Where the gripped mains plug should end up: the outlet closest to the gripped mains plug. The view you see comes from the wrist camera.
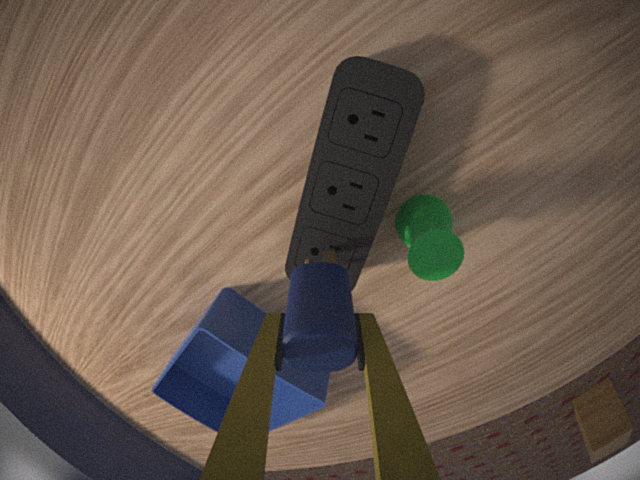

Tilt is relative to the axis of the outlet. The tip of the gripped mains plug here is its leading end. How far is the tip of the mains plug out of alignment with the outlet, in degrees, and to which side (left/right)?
9 degrees, left

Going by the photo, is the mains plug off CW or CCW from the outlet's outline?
It's off 14° CCW.

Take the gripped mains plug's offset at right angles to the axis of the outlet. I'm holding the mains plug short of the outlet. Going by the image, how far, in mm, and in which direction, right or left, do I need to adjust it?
1.4 mm, right

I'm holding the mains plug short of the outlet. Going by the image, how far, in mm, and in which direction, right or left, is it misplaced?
1.4 mm, left

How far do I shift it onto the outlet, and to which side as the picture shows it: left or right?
1.4 mm to the right
